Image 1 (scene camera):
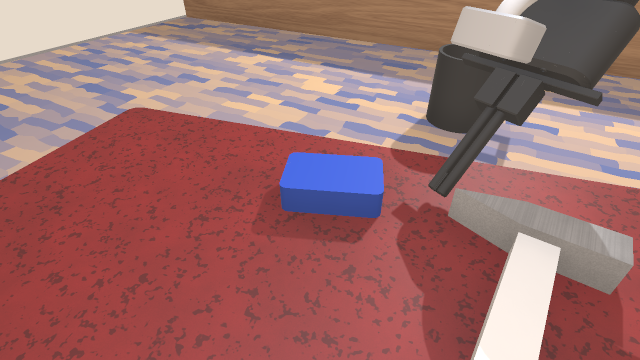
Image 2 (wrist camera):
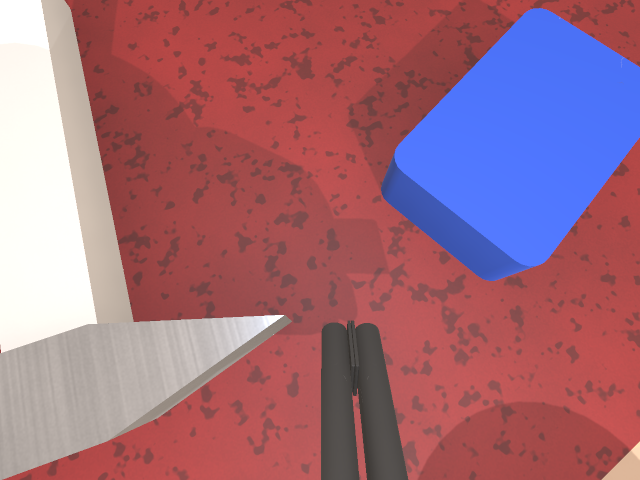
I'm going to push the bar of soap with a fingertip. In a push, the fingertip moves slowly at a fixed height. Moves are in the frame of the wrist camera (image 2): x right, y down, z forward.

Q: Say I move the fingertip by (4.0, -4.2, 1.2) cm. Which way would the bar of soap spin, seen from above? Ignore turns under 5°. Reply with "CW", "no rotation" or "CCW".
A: no rotation

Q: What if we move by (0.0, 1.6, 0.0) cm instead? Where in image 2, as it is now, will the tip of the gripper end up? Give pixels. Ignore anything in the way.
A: (349, 386)

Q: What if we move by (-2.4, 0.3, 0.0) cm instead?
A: (272, 344)

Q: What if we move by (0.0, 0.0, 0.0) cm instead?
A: (348, 334)

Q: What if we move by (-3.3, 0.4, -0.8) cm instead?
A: (238, 354)

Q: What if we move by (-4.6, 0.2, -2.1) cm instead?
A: (174, 365)

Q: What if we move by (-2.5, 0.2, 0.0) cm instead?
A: (268, 342)
